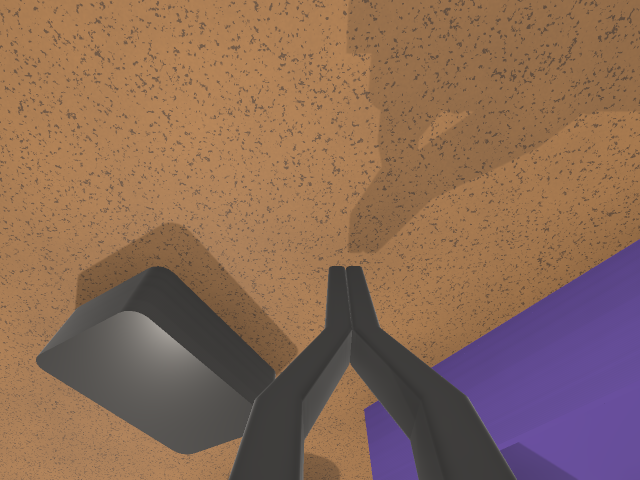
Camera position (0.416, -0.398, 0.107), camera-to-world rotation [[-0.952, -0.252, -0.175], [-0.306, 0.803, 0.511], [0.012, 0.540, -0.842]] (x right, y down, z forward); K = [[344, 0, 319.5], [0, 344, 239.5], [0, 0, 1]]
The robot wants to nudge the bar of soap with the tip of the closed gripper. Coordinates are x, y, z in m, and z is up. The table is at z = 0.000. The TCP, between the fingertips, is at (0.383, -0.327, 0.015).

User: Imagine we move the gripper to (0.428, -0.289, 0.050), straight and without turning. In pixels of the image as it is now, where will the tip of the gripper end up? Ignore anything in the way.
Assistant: (164, 422)

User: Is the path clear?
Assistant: Yes

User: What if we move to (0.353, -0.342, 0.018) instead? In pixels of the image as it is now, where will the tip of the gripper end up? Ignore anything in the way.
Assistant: (444, 276)

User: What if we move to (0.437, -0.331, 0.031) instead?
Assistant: (166, 264)
